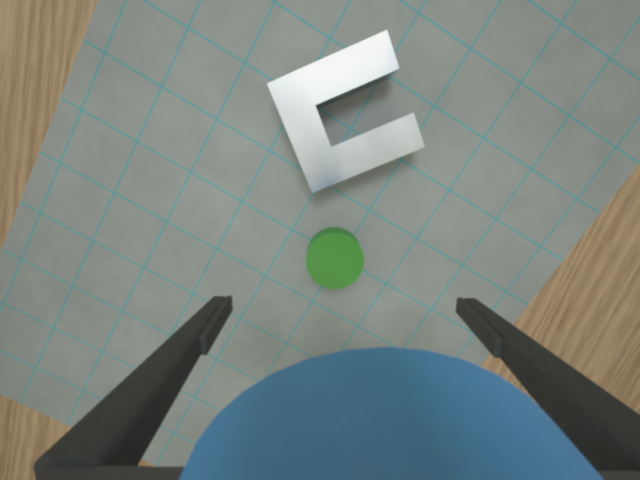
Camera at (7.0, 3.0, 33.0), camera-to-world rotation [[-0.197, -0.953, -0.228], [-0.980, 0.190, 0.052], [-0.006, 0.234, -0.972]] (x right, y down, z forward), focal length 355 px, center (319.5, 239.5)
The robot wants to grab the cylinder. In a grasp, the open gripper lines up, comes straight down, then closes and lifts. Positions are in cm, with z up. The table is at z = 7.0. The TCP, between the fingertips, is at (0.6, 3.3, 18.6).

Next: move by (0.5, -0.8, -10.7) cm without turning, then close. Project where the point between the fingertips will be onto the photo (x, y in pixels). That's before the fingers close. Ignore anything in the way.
(344, 235)

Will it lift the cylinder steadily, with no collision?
No
